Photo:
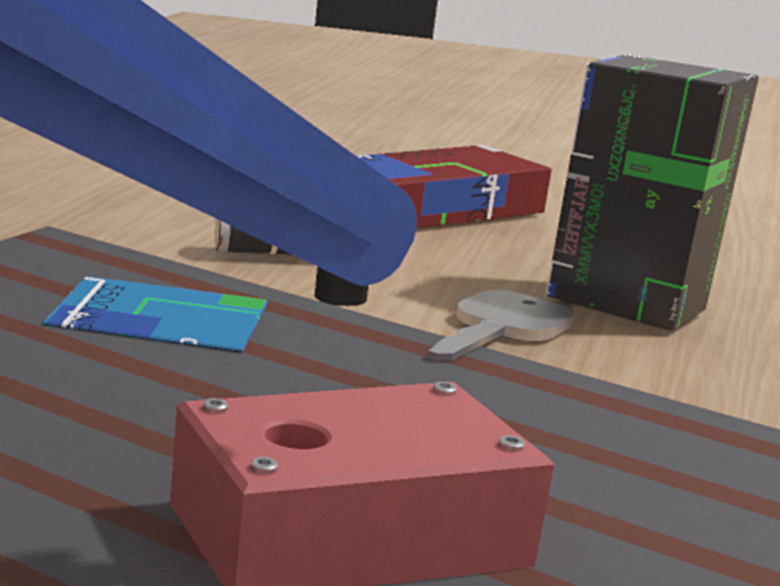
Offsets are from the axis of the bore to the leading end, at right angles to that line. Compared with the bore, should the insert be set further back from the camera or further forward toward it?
Further back

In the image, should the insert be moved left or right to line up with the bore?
Left

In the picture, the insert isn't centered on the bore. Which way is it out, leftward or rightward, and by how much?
Rightward, 5 mm
